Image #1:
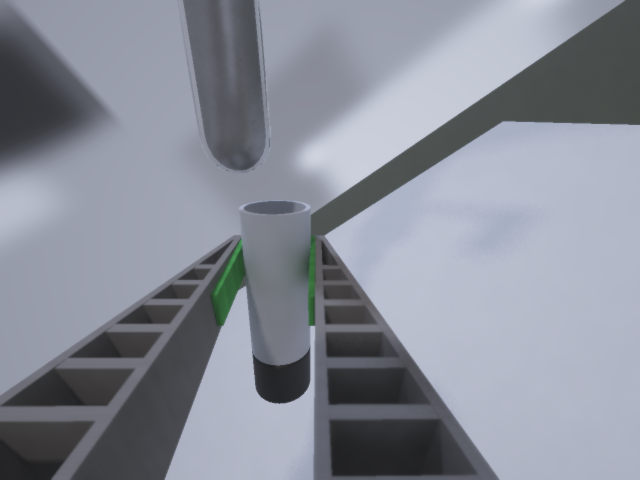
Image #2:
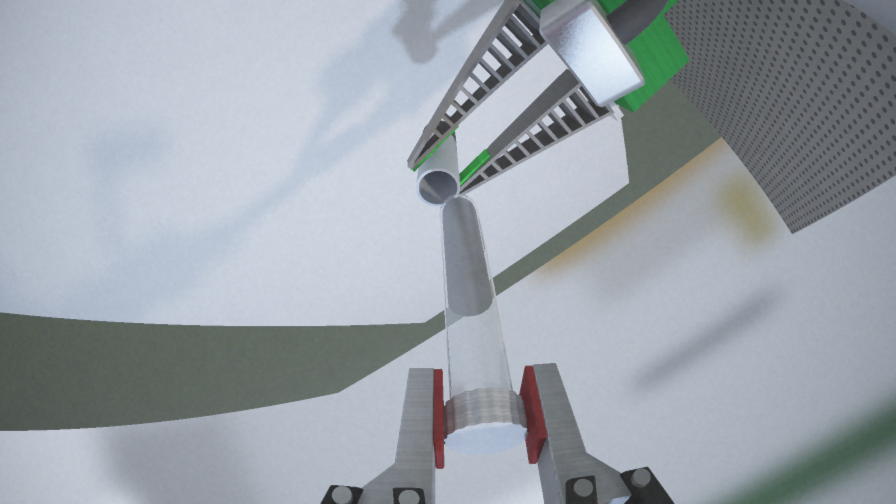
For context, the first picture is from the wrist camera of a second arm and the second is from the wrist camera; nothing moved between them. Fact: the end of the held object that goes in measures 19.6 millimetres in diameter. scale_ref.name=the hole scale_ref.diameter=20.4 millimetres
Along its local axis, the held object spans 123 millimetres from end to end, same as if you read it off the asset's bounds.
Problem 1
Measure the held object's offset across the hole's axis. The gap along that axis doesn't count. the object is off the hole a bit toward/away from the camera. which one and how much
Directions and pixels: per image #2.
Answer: away, 3.0 mm
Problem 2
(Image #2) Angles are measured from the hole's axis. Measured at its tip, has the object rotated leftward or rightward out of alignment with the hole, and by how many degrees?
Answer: Leftward, 2°
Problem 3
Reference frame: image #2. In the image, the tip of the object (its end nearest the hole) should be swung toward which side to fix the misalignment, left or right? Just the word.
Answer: right
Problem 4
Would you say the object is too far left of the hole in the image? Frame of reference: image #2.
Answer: No
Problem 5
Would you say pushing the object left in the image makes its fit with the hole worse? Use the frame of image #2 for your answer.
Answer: No
